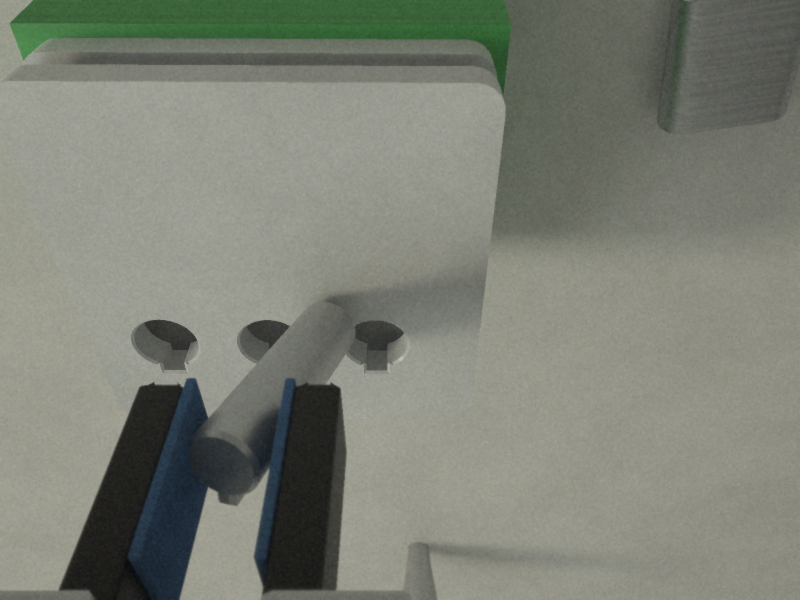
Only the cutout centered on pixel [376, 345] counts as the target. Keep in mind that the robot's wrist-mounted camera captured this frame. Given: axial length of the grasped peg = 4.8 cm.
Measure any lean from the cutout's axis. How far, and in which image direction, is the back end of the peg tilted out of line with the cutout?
17° to the left
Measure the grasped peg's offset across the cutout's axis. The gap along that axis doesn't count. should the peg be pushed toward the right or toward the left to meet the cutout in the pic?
toward the right
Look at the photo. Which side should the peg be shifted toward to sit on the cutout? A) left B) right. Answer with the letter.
B
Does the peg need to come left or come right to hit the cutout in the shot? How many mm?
Right, 11 mm
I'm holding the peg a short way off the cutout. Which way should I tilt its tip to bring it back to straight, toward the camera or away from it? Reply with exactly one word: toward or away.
toward
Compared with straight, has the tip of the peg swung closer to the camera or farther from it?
farther
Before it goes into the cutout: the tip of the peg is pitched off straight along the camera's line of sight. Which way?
Away from the lens
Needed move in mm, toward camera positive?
-8 mm
